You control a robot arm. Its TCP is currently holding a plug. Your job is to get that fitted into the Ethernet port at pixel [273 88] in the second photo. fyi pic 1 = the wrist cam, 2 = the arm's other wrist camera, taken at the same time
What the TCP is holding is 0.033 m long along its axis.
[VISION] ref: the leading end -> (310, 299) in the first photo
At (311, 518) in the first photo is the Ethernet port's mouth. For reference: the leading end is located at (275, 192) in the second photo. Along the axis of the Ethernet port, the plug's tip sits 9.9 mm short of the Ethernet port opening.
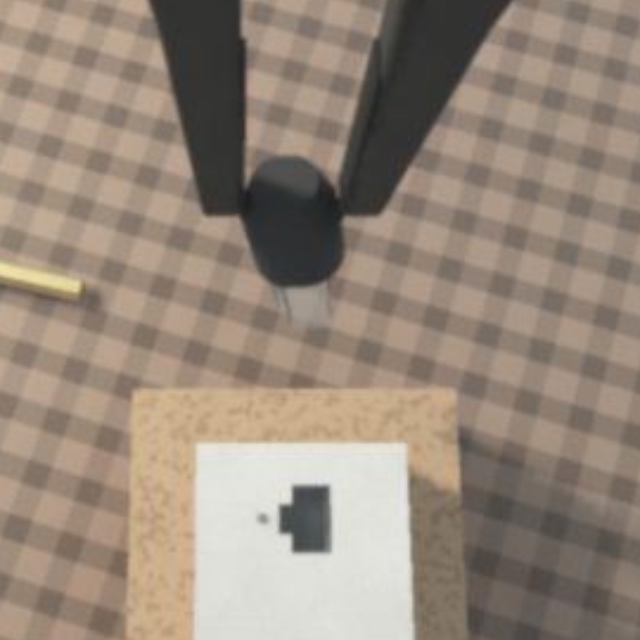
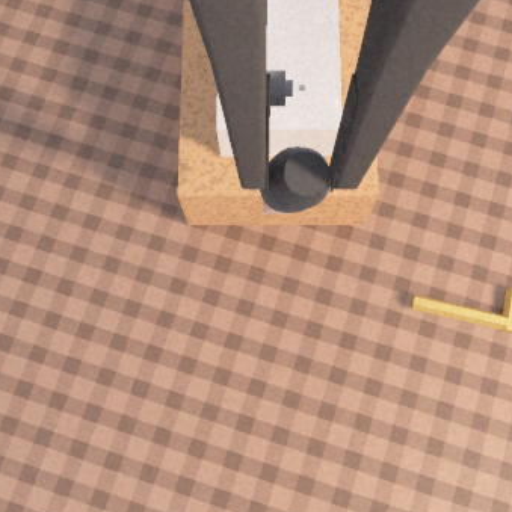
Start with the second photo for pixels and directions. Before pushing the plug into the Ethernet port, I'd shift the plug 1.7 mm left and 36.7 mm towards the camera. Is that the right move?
Not yet. That move goes the wrong way. Swing the plug's back end 11° left and 13° away from the camera, pivoting on its leading end. Move the plug 1.7 mm left and 36.7 mm away from the camera. Then guide it straight in.
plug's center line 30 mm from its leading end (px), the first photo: (286, 196)
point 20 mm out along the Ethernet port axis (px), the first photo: (321, 510)
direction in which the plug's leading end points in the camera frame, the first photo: [0.18, 0.45, 0.88]
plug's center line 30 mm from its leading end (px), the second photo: (302, 175)
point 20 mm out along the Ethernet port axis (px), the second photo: (275, 49)
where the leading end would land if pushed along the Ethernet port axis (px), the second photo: (275, 204)
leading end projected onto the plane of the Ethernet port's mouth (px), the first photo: (306, 314)
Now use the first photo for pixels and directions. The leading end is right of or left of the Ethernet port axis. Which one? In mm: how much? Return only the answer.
left, 0.2 mm
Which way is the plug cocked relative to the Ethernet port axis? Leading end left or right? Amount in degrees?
right, 10°
